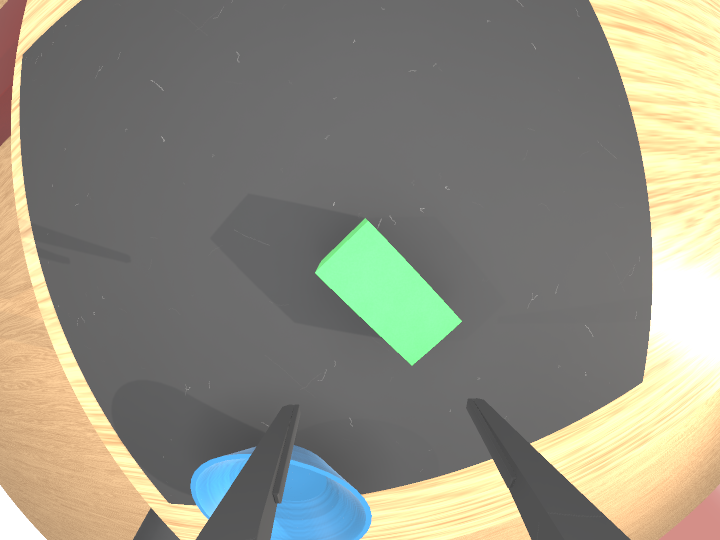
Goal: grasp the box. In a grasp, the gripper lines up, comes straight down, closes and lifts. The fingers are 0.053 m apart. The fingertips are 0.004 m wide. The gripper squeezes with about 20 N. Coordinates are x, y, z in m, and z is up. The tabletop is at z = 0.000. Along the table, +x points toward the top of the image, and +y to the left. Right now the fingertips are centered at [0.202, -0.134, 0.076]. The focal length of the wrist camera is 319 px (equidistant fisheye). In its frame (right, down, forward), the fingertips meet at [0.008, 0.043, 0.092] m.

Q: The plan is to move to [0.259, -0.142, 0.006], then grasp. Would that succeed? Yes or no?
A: No
